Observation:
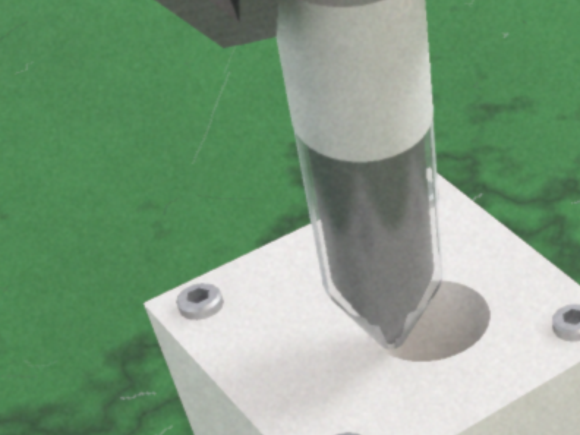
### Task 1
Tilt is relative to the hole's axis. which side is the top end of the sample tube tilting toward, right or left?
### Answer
right
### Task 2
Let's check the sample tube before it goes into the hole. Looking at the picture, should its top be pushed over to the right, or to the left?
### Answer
Left
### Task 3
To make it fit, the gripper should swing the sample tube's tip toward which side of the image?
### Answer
Right
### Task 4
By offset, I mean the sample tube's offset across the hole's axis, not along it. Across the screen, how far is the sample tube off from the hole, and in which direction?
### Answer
5 mm to the left
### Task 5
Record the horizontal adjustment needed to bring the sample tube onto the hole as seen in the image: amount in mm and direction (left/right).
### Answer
5 mm right
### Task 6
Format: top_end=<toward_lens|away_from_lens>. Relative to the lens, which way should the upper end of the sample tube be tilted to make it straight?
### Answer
top_end=away_from_lens
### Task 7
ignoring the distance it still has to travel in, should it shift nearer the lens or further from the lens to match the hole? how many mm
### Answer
further from the lens, 3 mm
